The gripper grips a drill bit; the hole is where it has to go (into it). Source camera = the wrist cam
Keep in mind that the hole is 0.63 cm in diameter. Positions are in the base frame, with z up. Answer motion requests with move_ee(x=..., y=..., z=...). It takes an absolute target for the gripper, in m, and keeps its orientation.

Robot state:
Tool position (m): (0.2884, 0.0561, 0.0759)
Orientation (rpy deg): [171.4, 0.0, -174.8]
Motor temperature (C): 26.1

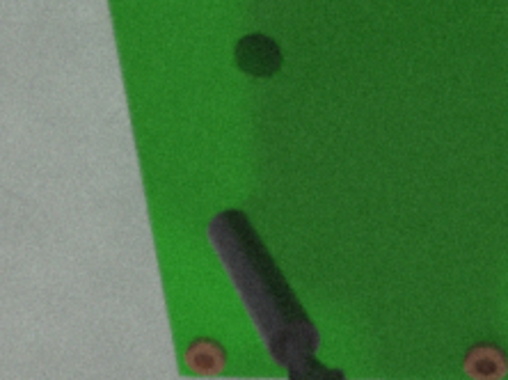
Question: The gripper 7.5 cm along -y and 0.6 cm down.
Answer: move_ee(x=0.2884, y=-0.0189, z=0.0699)

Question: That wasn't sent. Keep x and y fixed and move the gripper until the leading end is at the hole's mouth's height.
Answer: move_ee(x=0.2884, y=0.0561, z=0.0556)
